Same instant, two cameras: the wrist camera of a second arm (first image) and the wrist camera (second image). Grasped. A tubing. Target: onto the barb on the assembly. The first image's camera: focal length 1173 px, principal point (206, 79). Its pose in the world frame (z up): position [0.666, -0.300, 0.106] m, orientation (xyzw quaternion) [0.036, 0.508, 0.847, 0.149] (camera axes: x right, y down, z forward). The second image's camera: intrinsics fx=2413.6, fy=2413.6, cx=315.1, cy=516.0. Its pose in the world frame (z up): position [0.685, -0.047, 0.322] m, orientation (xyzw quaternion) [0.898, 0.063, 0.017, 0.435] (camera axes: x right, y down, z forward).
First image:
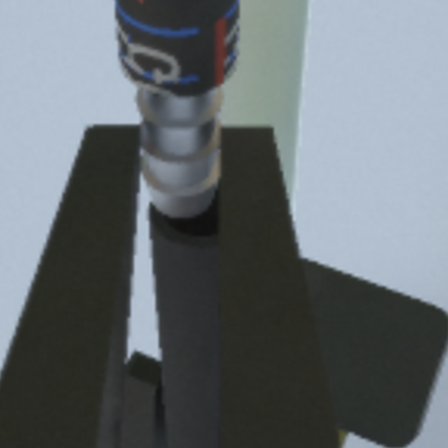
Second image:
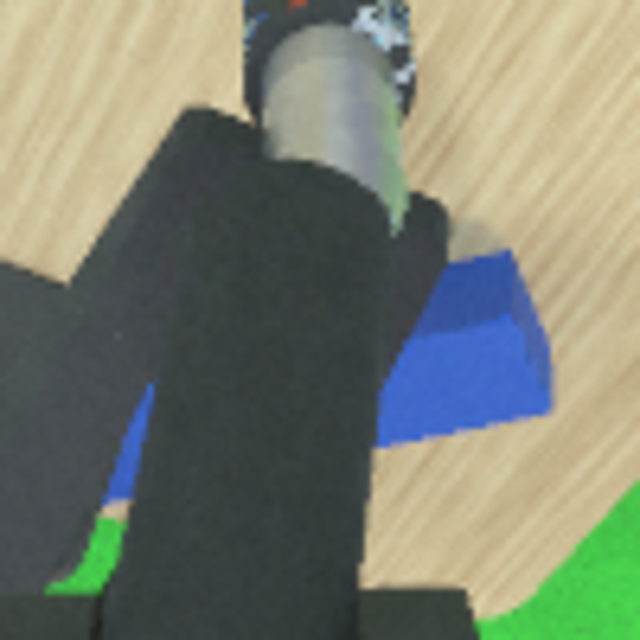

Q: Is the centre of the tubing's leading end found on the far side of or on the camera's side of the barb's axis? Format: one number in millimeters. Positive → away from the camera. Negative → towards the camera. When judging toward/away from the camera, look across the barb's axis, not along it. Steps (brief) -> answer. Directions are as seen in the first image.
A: The first image: leading end at (203, 207), barb at (182, 193)
The second image: leading end at (293, 242), barb at (336, 233)
Let g be the gap along the axis, d the offset away from the first image's camera, and s the offset to the right in the first image
s ≈ 2.8 mm
In the first image it looks 2.0 mm out along the axis: 0.63 g - 0.78 d + 0.01 s = 2.0
In the second image it looks -3.2 mm across the axis (right is positive): 0.49 d - 0.87 s = -3.2
Solving: g = 1.2 mm, d = -1.6 mm
So: -1.6

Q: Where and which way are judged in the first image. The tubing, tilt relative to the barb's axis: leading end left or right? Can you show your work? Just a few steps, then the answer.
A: Leading end at (203, 207)
30 mm back along its center line: (210, 356)
If it were straight, that would be at (203, 327)
The difference has a component of 5.8 px right
At about 6.53 px/mm, that's 5.8 / 6.53 = 0.9 mm
Its back end leans asin(0.9 / 30) = 2° that way, so its leading end points left
So: Left

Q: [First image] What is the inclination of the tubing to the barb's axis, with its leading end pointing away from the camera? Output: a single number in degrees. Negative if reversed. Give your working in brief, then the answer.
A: Leading end at (203, 207)
30 mm back along its center line: (210, 356)
If it were straight, that would be at (203, 327)
The difference has a component of 30.1 px towards the camera
At about 5.69 px/mm, that's 30.1 / 5.69 = 5.3 mm
Its back end leans asin(5.3 / 30) = 10° that way, so its leading end points away from the camera
So: 10
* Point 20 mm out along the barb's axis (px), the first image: (184, 277)
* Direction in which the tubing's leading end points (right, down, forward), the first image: [-0.03, -0.81, -0.58]
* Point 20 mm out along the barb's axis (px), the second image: (343, 372)
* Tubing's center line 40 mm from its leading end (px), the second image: (229, 632)
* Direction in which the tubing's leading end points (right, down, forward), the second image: [0.09, -0.67, 0.73]
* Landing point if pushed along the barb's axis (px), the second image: (292, 234)
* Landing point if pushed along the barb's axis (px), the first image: (203, 201)

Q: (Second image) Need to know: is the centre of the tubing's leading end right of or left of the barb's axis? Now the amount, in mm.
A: Left, 3.2 mm

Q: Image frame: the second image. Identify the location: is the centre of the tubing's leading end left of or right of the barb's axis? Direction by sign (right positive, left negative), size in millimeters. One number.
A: -3.2
